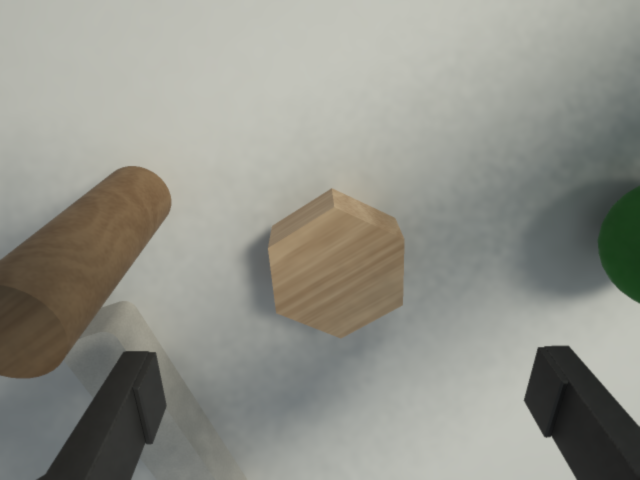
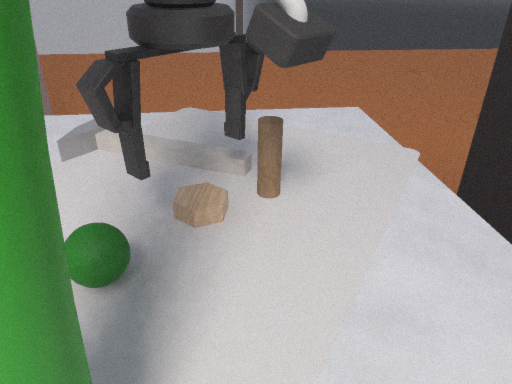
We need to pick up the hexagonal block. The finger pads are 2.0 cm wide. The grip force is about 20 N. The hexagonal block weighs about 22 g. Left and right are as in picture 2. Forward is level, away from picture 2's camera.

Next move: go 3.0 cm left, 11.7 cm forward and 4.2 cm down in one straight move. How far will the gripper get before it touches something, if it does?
All the way
